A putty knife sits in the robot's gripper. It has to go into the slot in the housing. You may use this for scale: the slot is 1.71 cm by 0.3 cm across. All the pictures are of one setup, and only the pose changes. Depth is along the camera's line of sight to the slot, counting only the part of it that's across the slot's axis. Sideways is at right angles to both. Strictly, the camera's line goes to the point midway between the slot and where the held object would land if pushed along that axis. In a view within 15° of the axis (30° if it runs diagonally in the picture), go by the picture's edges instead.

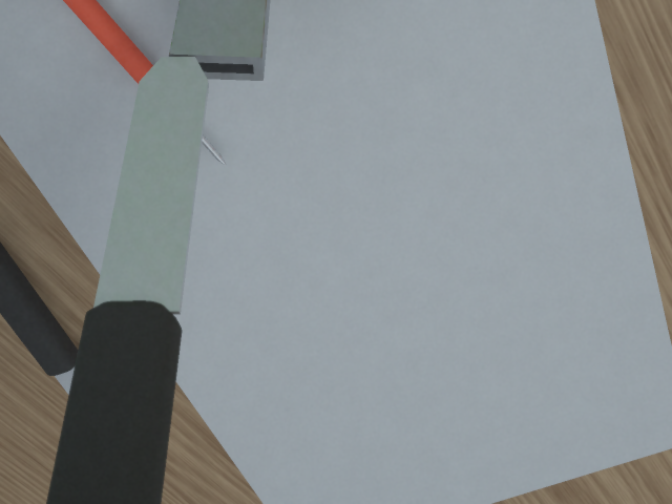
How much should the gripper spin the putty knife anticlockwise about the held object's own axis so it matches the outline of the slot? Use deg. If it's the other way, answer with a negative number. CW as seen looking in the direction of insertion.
-3

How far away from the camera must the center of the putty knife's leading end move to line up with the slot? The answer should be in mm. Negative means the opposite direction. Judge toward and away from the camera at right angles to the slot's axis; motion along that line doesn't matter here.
1

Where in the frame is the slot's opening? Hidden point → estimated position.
(217, 67)

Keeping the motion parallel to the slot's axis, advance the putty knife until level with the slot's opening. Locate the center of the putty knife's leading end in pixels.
(178, 56)

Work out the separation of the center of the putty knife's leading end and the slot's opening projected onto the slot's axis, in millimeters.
0 mm

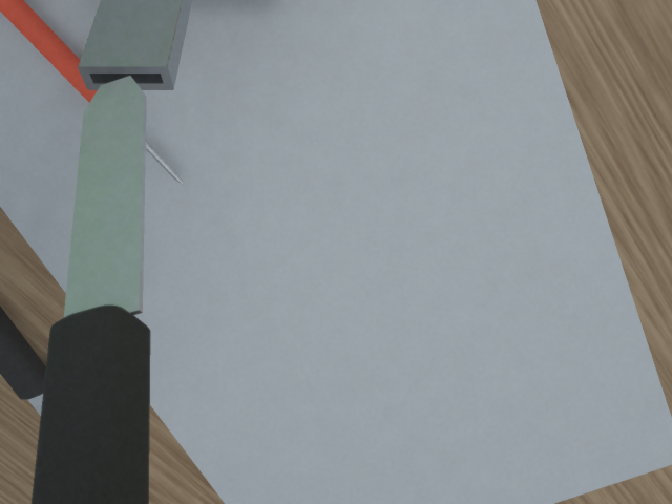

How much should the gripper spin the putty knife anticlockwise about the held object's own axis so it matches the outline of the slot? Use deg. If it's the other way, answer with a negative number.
-15

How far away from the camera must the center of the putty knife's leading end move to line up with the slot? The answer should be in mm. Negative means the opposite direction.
1

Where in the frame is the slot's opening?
(126, 78)

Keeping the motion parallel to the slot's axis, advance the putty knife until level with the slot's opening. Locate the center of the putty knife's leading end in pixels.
(118, 73)

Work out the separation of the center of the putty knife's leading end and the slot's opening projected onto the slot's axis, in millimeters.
3 mm

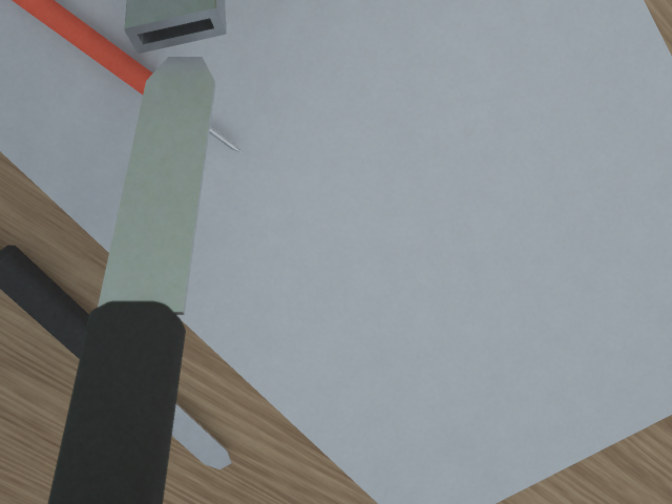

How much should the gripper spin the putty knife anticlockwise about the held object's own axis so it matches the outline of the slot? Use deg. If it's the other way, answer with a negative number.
9

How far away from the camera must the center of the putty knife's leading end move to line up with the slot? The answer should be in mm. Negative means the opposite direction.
-5

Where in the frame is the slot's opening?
(176, 31)

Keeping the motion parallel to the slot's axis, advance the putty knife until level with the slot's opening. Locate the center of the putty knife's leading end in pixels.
(185, 49)

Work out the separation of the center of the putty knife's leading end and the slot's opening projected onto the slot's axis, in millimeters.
3 mm

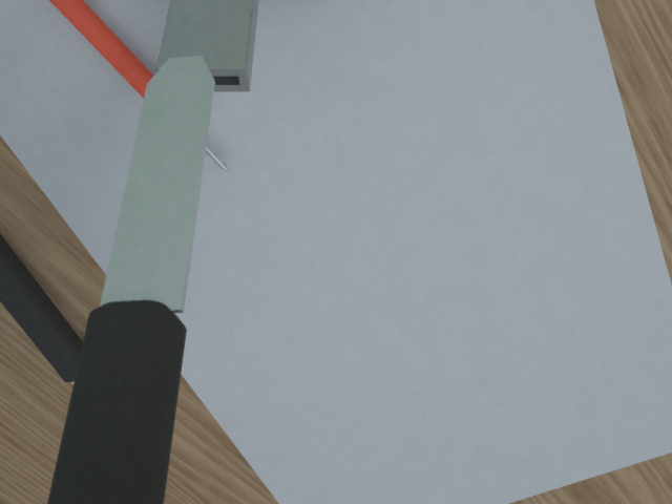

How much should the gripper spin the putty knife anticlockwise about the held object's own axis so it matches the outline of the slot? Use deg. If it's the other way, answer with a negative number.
-7

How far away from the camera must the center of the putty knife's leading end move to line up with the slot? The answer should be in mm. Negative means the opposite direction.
6

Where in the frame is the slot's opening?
(203, 80)

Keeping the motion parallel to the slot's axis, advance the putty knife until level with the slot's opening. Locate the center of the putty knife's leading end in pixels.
(185, 57)

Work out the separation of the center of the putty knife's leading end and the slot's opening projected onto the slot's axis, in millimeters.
0 mm

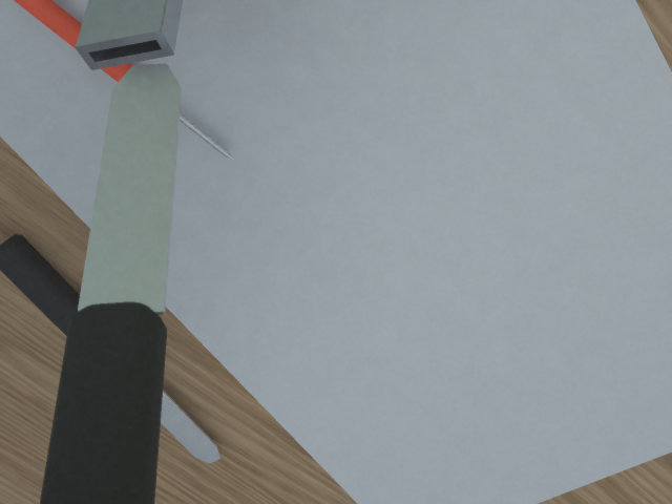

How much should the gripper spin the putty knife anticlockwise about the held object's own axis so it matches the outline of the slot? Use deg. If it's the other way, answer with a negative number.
12

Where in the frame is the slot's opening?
(125, 51)

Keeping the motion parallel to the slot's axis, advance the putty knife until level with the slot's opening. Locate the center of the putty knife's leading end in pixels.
(151, 56)

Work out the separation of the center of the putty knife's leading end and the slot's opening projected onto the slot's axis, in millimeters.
3 mm

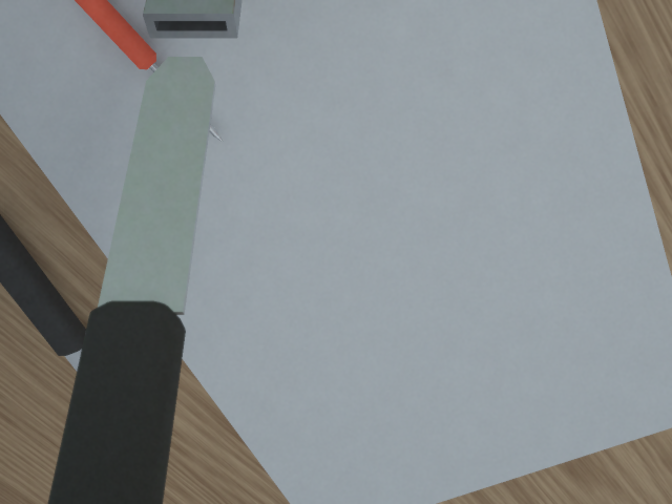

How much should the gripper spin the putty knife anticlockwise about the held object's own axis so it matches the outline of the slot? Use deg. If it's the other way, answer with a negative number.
0

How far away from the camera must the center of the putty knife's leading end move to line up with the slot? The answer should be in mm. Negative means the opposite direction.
0

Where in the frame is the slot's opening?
(191, 26)

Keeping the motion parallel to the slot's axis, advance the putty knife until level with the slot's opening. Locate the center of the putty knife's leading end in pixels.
(191, 26)

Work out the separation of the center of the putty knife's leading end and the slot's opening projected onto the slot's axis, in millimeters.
11 mm

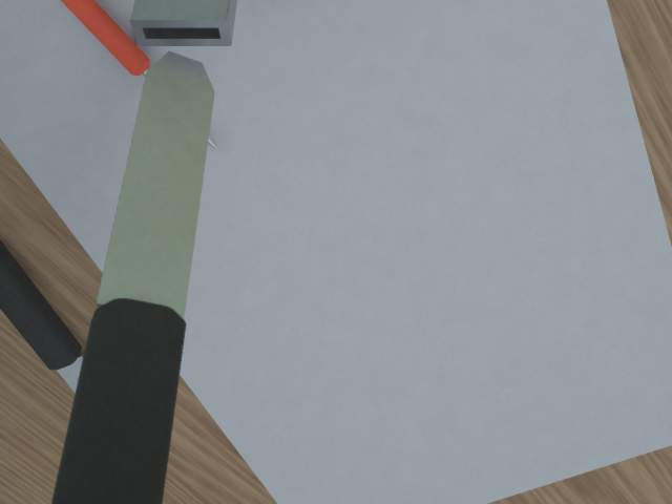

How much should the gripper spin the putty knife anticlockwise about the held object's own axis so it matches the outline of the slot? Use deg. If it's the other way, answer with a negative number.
27

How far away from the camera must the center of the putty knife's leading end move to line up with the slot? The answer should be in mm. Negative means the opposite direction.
-5

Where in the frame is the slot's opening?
(181, 33)

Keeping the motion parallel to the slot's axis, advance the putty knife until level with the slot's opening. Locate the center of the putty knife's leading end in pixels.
(186, 52)

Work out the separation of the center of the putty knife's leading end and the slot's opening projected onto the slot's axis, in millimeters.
2 mm

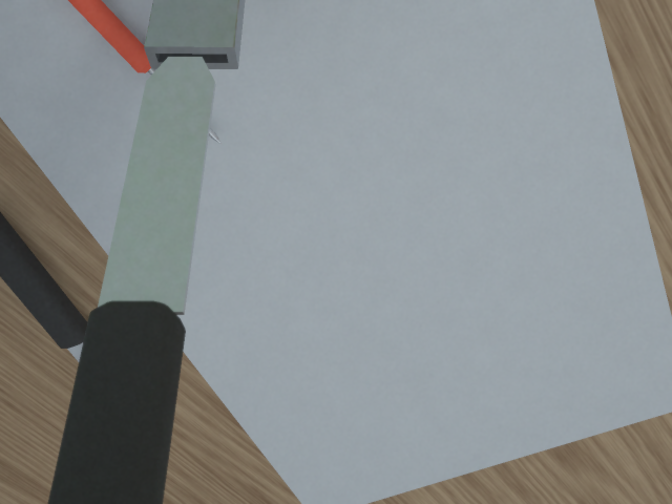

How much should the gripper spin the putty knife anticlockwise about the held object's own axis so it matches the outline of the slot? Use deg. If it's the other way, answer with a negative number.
-1

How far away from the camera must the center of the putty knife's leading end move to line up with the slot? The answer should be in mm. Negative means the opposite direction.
5

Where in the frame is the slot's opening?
(192, 58)

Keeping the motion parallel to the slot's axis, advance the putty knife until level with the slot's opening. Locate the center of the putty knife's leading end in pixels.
(187, 42)

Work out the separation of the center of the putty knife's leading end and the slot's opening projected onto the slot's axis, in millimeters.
5 mm
